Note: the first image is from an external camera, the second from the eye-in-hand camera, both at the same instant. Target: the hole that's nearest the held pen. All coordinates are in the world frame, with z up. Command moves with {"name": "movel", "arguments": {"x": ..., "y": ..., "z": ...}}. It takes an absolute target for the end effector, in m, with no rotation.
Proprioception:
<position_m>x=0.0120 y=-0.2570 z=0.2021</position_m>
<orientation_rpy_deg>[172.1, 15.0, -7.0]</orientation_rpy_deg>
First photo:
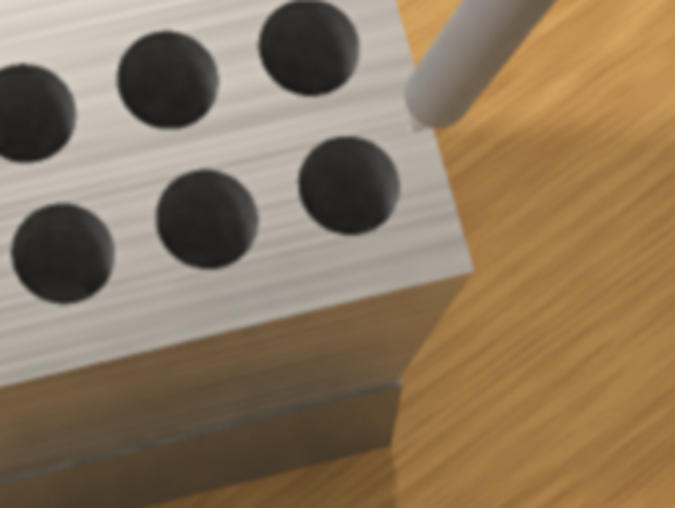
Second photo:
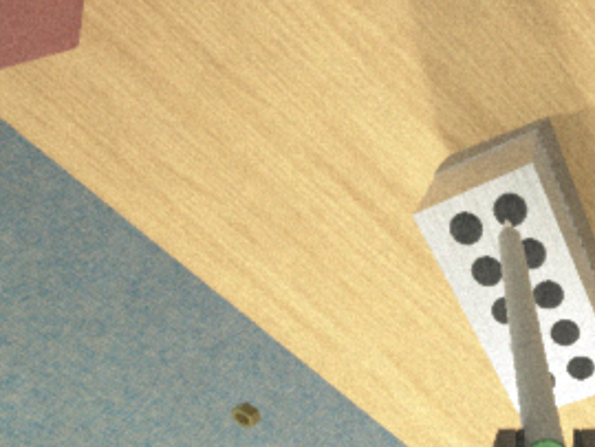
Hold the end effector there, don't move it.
{"name": "movel", "arguments": {"x": 0.0120, "y": -0.2570, "z": 0.2021}}
